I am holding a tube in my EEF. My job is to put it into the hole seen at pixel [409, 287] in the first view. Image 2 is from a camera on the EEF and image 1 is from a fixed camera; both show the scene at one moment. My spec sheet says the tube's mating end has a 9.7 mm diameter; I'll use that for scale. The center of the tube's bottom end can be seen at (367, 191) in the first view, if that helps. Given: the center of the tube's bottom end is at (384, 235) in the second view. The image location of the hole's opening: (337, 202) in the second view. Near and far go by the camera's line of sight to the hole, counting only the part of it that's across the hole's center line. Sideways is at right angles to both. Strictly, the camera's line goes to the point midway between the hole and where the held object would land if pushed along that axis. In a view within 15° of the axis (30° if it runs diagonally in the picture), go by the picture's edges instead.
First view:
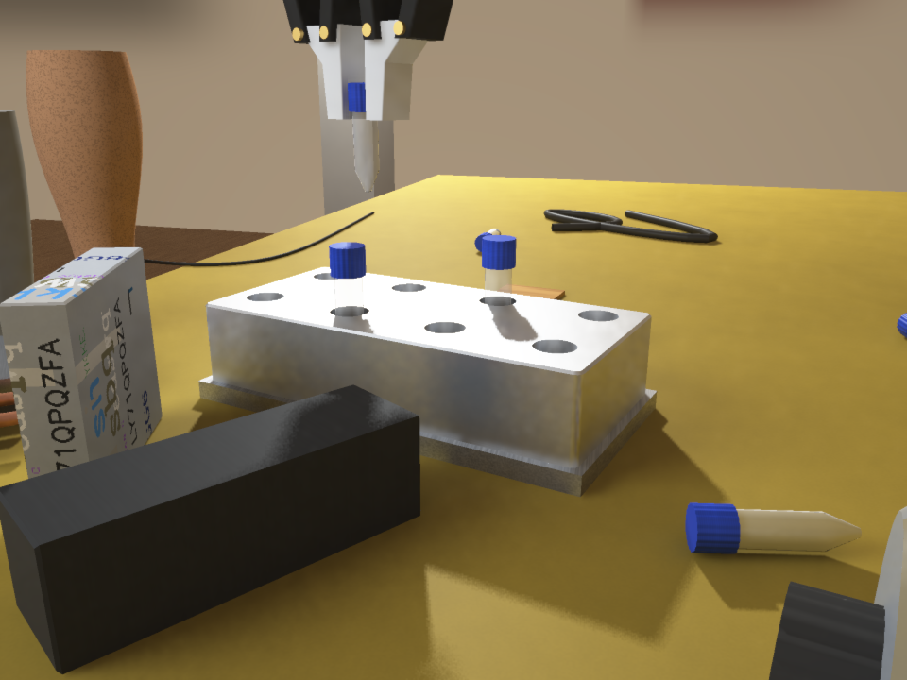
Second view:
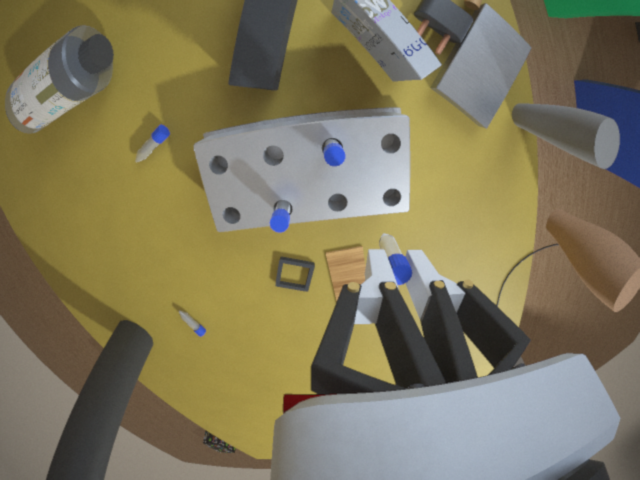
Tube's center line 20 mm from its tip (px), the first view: (365, 139)
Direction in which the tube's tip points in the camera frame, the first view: [0.00, 0.94, 0.35]
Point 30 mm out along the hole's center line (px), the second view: (341, 222)
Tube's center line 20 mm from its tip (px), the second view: (391, 252)
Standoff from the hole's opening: 34.1 mm
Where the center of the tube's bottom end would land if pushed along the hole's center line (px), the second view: (373, 211)
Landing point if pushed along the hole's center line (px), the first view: (370, 275)
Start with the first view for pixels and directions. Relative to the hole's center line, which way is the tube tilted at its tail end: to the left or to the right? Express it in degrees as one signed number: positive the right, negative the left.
0
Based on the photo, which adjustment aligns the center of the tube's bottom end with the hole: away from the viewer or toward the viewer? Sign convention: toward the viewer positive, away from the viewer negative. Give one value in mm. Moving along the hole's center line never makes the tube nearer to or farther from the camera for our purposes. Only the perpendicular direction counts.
+21.6
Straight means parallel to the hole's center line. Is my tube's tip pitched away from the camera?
Yes.
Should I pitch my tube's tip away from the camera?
No.
